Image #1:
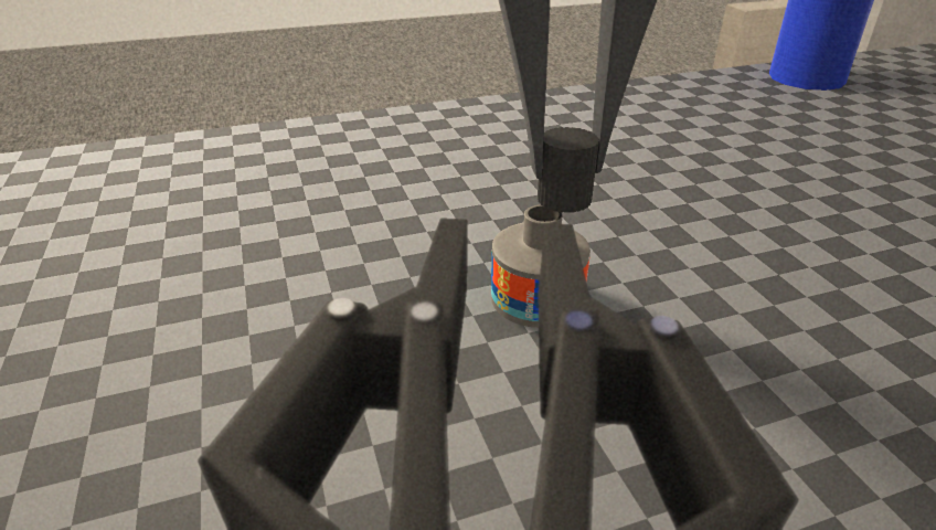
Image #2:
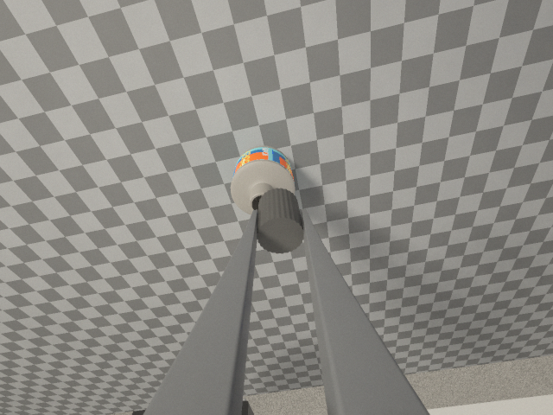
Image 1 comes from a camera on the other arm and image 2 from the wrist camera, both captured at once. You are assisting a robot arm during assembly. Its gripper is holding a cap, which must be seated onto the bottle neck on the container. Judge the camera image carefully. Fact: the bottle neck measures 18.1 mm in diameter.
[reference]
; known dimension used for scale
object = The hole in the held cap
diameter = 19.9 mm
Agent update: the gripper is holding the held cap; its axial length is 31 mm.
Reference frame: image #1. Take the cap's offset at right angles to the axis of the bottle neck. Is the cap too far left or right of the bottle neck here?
right

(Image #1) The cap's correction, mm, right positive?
-9.2 mm

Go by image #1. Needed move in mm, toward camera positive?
5.7 mm
